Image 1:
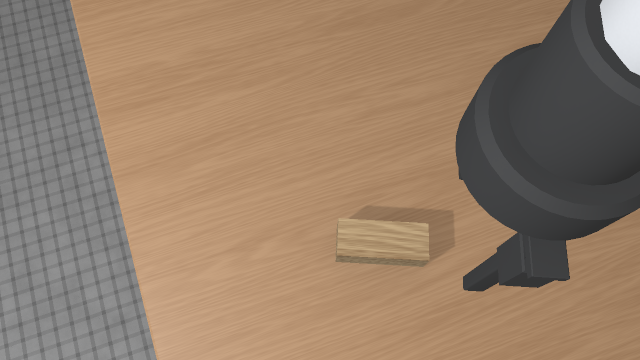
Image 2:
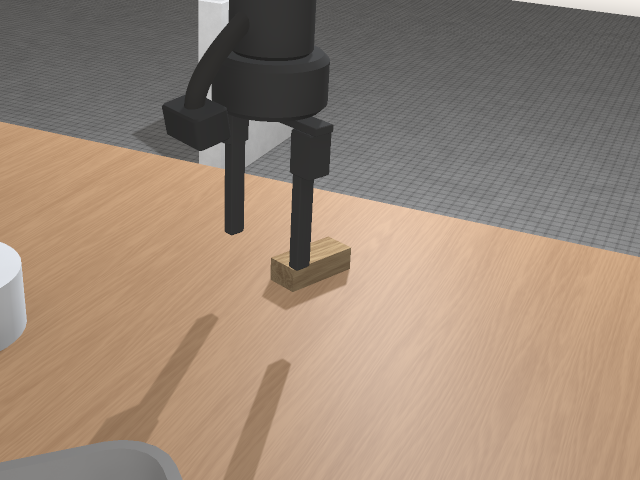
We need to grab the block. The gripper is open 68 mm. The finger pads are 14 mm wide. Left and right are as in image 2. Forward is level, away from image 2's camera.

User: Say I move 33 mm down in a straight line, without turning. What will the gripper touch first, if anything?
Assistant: Nothing
